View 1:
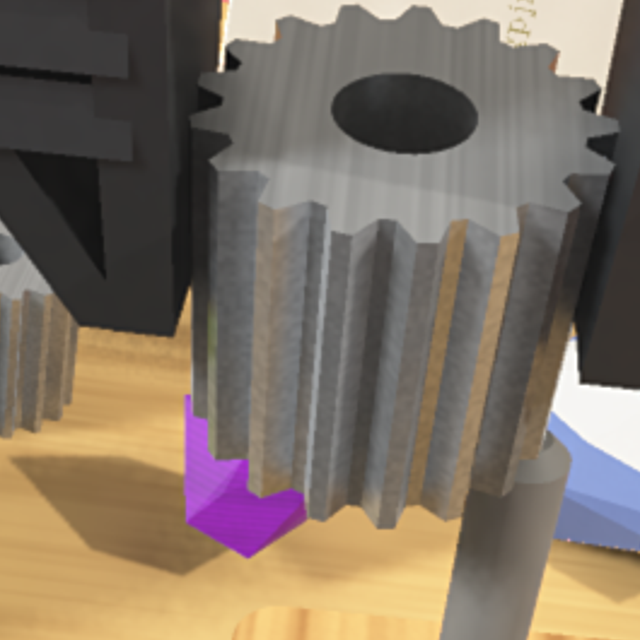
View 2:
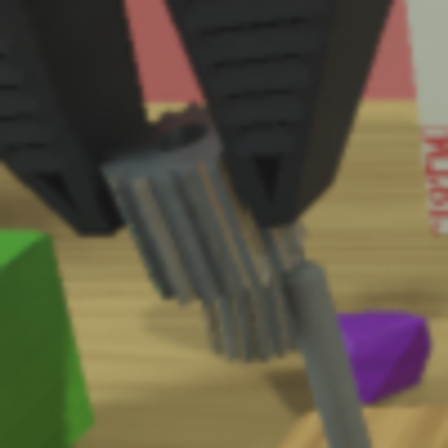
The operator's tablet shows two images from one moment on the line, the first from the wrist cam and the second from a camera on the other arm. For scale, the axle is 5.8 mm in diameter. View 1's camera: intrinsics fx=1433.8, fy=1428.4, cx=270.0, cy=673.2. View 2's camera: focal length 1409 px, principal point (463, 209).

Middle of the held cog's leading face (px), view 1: (369, 399)
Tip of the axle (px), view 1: (527, 436)
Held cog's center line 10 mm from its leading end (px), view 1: (386, 257)
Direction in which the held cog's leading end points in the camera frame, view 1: [-0.04, 0.61, 0.79]
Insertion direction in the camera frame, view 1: [-0.06, 0.71, 0.70]
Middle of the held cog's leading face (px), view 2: (230, 259)
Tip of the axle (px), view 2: (299, 265)
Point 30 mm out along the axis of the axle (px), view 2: (238, 44)
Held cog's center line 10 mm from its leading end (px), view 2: (205, 194)
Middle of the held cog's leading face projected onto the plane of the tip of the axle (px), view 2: (234, 269)
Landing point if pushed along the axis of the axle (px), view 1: (366, 421)

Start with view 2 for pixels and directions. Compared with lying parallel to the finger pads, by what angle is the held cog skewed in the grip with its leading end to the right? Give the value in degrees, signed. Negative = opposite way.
0

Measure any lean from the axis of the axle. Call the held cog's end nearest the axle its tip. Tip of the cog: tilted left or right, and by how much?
Right by 4°

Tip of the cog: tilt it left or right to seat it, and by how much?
Left by 4°

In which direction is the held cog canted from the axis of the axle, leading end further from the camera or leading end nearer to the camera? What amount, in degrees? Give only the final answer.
7 deg further

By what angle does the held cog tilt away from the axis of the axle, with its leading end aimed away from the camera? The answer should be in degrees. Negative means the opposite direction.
7

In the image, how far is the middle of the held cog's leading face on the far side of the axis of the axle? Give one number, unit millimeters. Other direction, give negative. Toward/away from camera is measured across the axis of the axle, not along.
4.9

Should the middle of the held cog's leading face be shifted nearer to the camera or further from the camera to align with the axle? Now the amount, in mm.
4.9 mm nearer
